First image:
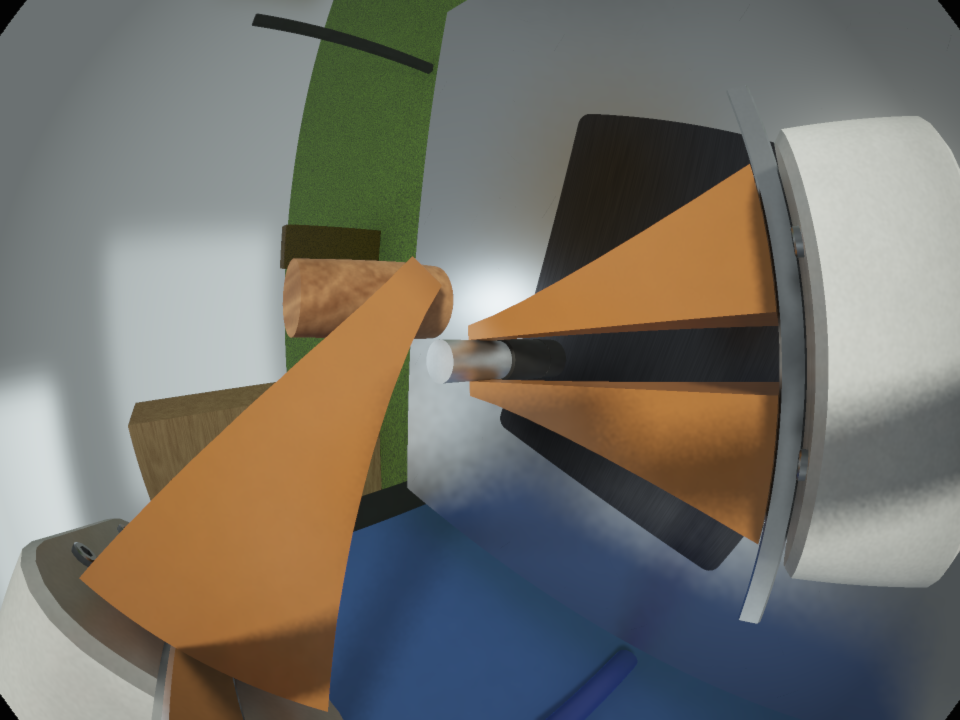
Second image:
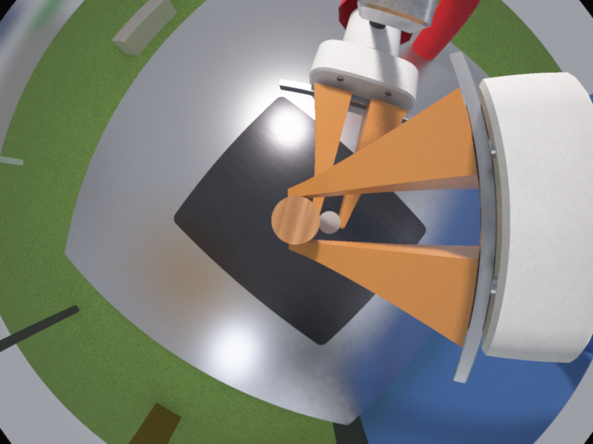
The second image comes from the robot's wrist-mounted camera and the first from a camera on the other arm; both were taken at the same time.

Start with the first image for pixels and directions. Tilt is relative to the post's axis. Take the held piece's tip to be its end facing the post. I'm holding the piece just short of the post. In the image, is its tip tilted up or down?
Up
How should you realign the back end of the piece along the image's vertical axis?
Tilt it up
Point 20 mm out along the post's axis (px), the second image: (332, 223)
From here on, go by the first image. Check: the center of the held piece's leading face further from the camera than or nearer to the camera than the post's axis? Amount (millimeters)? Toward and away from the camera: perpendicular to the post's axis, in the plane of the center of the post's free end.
Further, 5 mm
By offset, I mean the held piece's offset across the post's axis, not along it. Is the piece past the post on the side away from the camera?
Yes
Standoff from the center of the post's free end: 1 mm
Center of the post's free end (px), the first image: (439, 361)
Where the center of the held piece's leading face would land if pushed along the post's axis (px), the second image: (298, 218)
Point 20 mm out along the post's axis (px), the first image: (382, 363)
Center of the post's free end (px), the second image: (329, 222)
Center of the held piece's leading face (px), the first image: (431, 302)
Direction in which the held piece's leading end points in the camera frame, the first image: [0.72, -0.06, 0.69]
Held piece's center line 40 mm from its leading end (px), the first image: (308, 298)
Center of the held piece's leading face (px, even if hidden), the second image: (298, 218)
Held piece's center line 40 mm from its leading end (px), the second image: (296, 220)
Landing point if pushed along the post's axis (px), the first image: (432, 302)
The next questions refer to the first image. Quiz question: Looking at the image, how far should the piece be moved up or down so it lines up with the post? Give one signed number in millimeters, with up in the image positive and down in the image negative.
-18 mm
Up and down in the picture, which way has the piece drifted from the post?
Up
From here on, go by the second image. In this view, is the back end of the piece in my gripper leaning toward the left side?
No
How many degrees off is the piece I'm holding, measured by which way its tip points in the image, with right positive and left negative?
-2°
